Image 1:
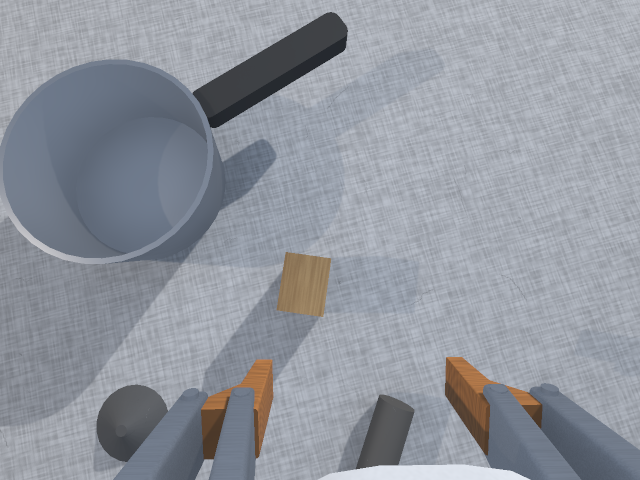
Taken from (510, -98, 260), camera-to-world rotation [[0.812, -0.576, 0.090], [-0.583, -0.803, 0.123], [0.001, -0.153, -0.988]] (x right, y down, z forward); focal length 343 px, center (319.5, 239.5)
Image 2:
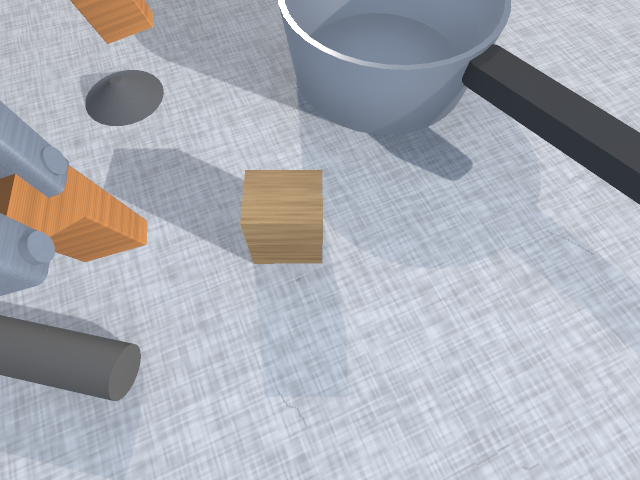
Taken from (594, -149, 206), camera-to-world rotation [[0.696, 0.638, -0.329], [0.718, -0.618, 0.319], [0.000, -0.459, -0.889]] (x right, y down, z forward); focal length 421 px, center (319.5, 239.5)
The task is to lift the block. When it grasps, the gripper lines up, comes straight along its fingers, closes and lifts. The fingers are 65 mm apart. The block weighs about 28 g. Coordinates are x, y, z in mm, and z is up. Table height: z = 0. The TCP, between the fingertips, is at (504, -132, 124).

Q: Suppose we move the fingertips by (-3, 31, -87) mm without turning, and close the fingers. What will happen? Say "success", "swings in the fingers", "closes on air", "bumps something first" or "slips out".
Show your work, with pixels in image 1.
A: Open fingertips: (260, 305) and (362, 304)
Their height above the table: 37 mm
Way in: clear.
The fingers overlap it by 8 mm from their tips.
Width at the pads: 29 mm
Once gripped, the pads press on it head-on.
Weight: about 28 g
Center of mass: (305, 284)
The pads can hold that.
Answer: success

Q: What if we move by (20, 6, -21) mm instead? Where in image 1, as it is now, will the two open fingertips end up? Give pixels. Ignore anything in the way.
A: (309, 328) and (456, 326)

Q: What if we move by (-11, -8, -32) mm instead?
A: (273, 391) and (413, 389)

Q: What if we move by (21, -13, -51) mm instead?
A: (332, 351) and (456, 350)

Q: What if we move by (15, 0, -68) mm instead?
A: (310, 333) and (422, 332)

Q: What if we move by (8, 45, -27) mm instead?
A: (240, 272) and (377, 270)

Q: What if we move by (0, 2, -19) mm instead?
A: (275, 363) and (425, 361)

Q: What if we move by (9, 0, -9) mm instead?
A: (293, 359) and (453, 357)

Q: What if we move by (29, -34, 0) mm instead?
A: (389, 407) and (563, 405)
